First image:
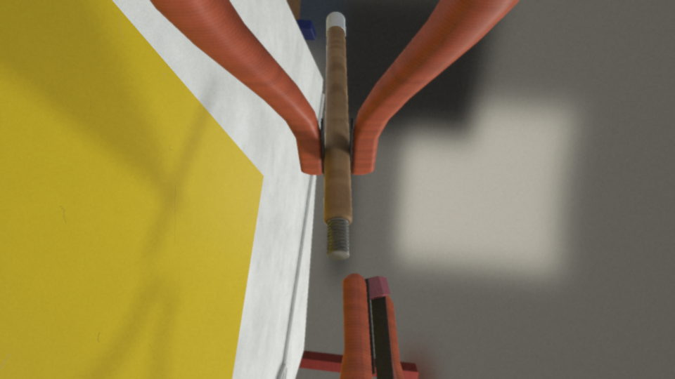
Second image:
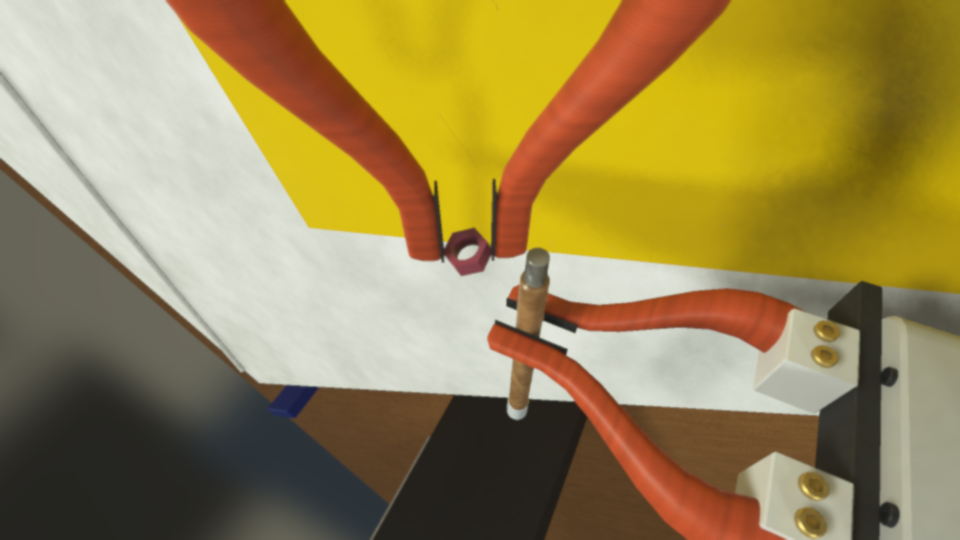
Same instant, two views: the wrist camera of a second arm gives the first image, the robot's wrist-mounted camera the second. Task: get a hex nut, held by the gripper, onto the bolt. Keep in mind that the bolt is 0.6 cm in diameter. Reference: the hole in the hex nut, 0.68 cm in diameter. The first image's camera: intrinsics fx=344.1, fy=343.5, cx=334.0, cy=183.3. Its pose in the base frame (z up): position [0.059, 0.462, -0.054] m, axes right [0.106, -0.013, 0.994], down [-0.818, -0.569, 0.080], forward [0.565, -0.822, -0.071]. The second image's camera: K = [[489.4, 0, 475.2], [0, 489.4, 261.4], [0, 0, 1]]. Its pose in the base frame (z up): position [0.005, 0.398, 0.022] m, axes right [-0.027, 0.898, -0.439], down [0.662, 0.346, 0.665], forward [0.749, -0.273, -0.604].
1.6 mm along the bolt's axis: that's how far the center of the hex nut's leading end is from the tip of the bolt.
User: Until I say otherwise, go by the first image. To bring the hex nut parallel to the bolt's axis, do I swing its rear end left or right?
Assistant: left

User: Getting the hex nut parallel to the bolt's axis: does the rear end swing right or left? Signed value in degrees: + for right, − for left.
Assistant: -11.3

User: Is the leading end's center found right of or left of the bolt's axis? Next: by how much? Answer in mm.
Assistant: 8 mm right

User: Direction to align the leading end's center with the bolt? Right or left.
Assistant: left

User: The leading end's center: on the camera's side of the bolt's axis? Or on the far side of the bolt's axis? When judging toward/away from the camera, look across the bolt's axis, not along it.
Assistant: far side

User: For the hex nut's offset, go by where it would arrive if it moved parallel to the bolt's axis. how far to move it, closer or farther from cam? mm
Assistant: closer, 14 mm

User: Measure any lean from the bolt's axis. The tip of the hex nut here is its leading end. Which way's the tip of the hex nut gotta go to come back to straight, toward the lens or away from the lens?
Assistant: Away

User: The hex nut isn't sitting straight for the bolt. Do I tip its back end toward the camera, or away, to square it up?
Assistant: Toward
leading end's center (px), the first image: (367, 280)
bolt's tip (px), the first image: (338, 256)
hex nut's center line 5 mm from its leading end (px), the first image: (371, 298)
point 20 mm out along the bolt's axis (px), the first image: (339, 339)
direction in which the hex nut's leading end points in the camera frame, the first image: [-0.21, -0.90, 0.39]
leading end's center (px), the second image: (471, 257)
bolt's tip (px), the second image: (538, 256)
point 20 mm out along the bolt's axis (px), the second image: (546, 199)
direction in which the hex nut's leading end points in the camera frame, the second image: [0.29, 0.48, 0.83]
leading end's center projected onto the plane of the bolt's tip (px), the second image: (471, 261)
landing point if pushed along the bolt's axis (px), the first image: (367, 275)
